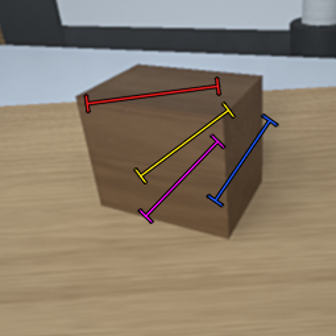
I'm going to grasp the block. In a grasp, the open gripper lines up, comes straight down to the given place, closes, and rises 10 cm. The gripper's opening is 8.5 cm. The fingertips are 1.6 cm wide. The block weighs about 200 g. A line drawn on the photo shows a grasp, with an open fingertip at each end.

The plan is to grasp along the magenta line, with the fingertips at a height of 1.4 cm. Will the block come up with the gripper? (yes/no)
yes
